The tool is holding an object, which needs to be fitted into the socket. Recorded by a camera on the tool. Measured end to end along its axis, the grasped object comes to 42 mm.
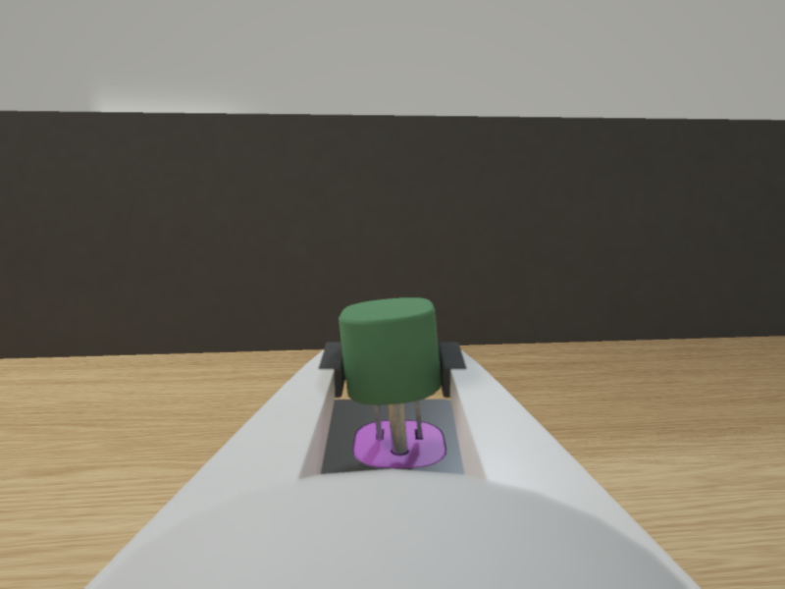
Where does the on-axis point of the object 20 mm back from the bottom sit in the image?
[393, 380]
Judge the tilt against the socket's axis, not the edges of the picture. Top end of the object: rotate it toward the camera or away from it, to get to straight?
Toward
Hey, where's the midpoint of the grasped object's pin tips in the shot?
[400, 442]
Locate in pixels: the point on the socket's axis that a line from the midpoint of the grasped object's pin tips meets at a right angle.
[399, 435]
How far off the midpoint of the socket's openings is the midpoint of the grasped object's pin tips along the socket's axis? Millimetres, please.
2 mm
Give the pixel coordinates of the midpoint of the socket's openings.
[399, 441]
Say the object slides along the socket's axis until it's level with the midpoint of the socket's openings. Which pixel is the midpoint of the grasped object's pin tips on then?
[400, 449]
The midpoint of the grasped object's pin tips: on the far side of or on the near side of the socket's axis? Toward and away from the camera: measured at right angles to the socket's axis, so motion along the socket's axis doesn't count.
near side
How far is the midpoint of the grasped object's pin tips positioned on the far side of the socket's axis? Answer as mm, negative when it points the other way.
-5
